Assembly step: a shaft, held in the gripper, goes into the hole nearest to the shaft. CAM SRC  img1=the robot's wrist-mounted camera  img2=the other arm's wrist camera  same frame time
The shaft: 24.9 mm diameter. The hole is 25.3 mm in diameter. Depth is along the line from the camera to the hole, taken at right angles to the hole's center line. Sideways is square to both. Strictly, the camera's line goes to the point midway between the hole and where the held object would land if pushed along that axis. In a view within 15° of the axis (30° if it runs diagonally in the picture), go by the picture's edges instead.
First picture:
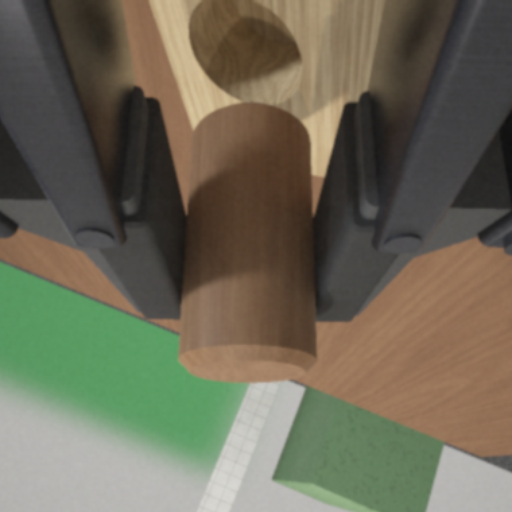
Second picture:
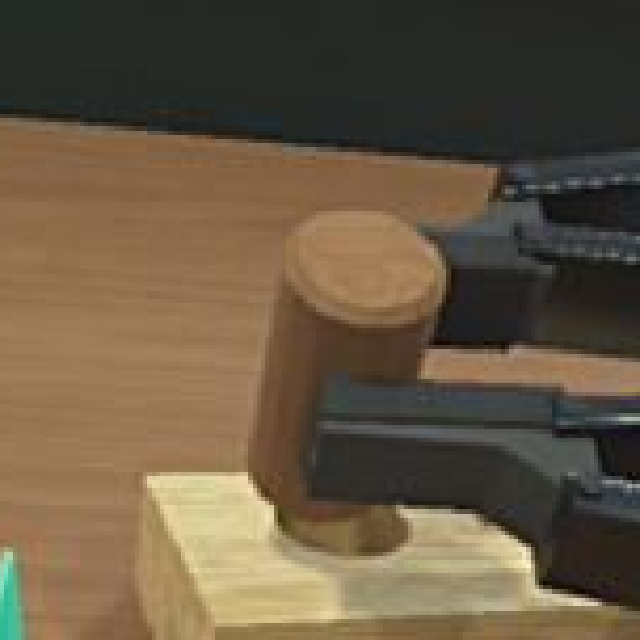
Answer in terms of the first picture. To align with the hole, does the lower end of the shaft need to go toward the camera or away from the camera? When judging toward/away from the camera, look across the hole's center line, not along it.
toward
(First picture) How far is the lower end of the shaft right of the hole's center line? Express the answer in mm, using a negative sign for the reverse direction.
9.0
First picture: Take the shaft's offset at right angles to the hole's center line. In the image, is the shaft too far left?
No
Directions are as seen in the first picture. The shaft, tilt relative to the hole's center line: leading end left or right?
left
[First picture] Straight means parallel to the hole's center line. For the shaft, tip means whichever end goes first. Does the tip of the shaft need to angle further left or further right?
Further right
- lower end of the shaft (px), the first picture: (251, 138)
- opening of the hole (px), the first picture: (244, 55)
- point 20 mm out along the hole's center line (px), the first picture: (204, 128)
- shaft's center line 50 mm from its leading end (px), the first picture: (247, 372)
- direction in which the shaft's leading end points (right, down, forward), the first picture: [0.01, -0.96, 0.29]
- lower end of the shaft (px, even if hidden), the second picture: (315, 475)
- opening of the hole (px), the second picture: (341, 521)
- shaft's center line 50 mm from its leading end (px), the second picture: (367, 258)
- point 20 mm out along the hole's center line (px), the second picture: (358, 422)
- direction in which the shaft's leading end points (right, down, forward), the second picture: [-0.14, 0.57, 0.81]
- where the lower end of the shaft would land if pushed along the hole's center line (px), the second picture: (305, 538)
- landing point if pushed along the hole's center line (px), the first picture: (273, 94)
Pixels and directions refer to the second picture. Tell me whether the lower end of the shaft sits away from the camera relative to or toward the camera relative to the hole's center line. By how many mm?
toward, 8.3 mm
